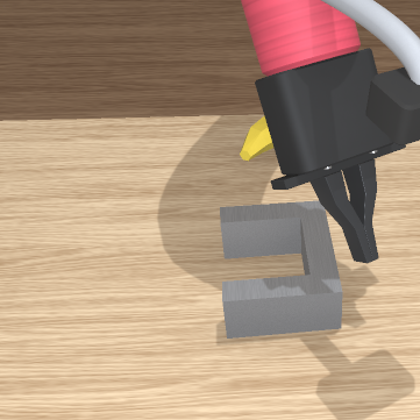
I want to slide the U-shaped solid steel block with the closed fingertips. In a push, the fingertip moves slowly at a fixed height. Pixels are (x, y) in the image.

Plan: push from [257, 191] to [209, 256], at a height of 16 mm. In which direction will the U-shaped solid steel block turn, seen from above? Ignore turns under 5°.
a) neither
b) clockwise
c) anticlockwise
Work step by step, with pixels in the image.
In the image, it goes mostly down.
The center of mass is at [289, 264].
The push's line passes left of the center of mass.
Pushing down, left of the center of mass, turns it counterclockwise.
Answer: c
